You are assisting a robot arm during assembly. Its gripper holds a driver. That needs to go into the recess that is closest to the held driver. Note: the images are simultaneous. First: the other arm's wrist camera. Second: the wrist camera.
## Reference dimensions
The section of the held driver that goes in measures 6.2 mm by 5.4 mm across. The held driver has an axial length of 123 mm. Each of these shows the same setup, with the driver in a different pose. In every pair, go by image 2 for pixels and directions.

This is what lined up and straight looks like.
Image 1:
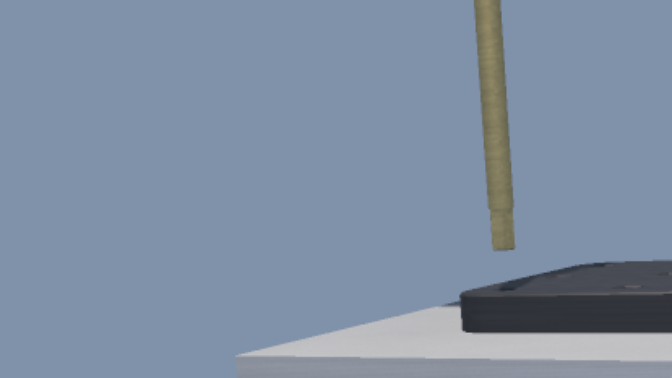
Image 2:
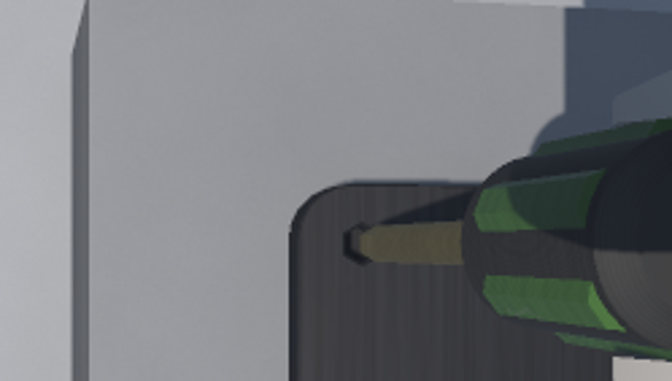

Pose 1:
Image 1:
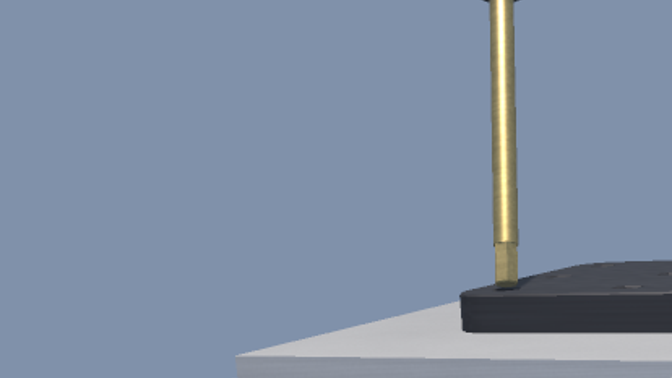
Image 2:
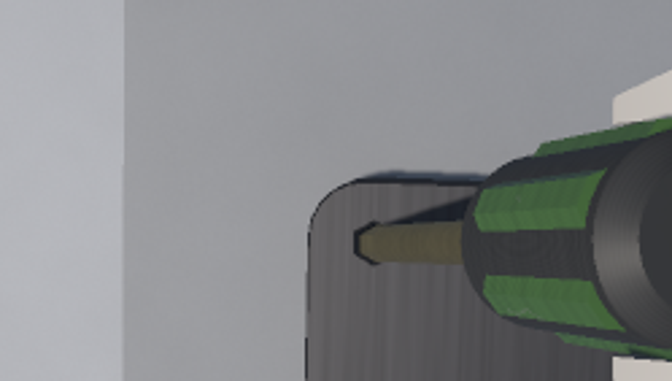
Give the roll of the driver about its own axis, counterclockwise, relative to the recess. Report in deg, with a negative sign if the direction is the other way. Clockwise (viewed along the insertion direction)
1.1
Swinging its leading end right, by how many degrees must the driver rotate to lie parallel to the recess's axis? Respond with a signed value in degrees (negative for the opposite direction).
20.5

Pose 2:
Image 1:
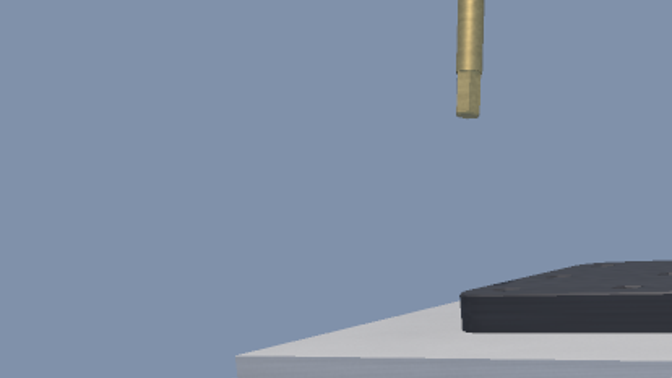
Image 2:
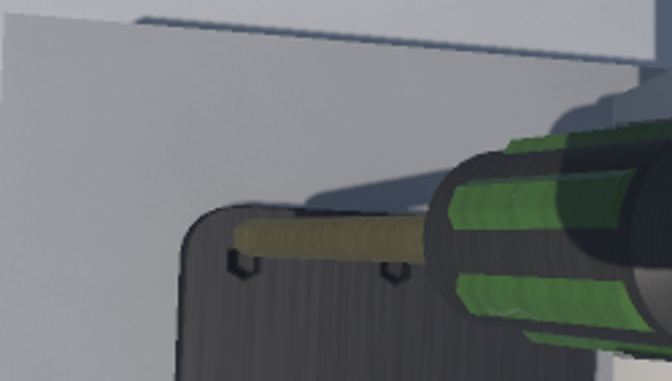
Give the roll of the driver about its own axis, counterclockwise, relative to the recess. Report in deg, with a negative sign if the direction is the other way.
2.3
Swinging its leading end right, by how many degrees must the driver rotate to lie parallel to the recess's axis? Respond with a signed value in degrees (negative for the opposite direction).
12.1

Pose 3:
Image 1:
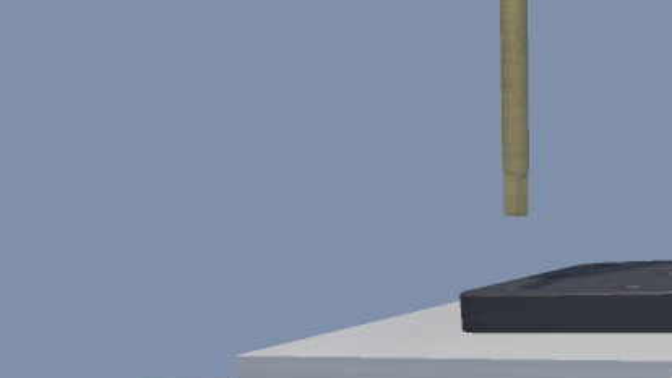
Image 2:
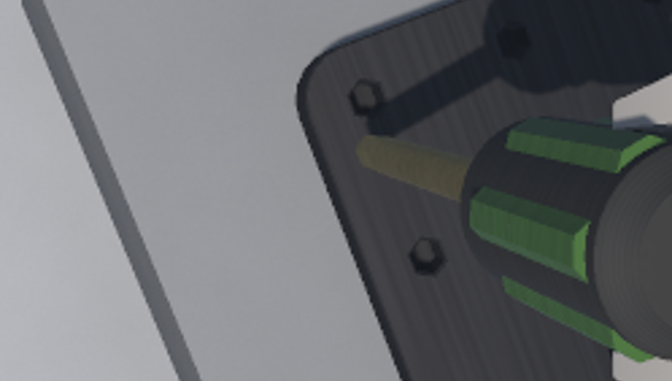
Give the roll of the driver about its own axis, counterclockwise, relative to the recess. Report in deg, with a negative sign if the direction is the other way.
1.2
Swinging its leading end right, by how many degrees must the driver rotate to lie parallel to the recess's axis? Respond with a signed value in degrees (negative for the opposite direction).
0.2

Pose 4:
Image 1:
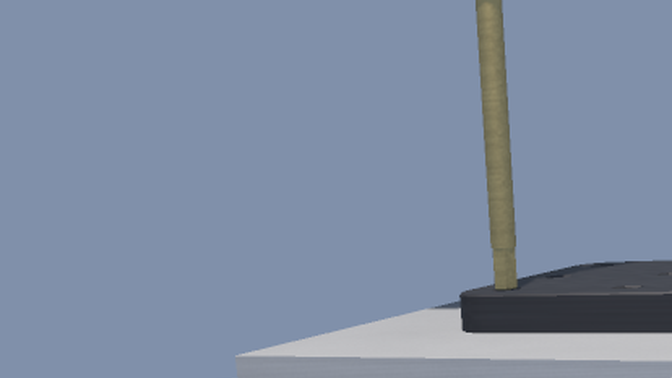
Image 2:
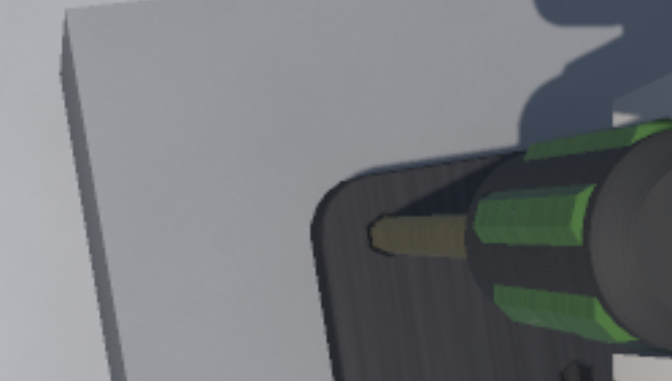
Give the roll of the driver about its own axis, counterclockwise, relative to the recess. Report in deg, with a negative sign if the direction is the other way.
0.0
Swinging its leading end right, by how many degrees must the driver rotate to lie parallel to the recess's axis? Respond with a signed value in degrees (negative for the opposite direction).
-0.2

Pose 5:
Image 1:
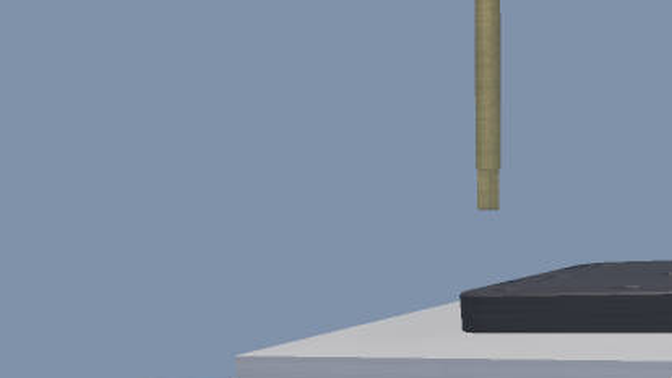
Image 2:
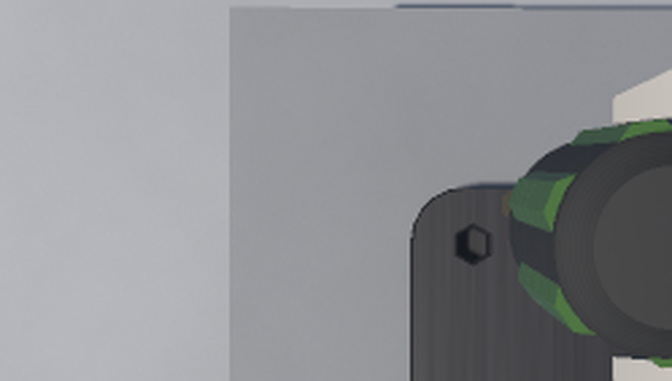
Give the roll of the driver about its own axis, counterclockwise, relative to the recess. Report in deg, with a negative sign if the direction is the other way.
0.0
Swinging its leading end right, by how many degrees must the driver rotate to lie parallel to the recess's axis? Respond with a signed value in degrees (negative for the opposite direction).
1.3
